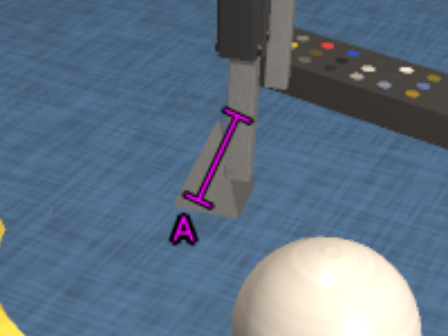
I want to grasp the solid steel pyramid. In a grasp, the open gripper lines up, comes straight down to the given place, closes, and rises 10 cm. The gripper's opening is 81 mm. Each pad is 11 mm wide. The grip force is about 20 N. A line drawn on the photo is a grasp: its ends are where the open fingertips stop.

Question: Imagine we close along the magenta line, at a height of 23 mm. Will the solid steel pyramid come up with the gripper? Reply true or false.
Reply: true
